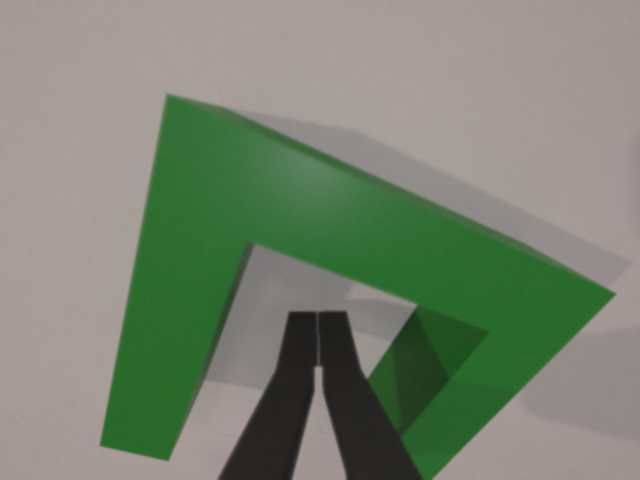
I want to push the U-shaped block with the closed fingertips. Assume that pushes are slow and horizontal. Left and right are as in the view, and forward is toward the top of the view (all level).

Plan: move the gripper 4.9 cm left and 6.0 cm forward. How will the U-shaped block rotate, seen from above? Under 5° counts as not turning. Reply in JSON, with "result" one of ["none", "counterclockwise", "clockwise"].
{"result": "clockwise"}

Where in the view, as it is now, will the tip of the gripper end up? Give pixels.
(155, 163)
